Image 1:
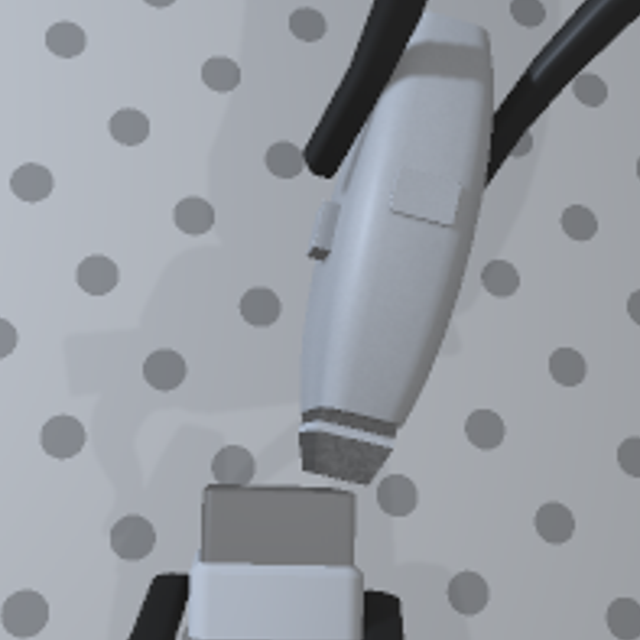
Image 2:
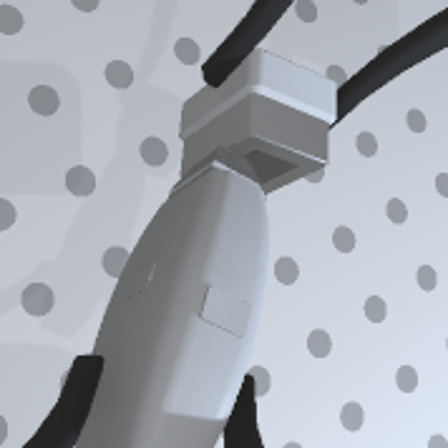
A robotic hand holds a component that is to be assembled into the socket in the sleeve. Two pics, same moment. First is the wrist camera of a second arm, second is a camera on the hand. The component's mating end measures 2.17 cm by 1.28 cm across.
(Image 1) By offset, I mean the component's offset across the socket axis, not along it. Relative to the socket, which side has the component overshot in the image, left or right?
Right

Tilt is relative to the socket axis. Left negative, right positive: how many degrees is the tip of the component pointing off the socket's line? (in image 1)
-12°

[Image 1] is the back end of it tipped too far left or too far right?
right

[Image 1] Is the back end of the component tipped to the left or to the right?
right
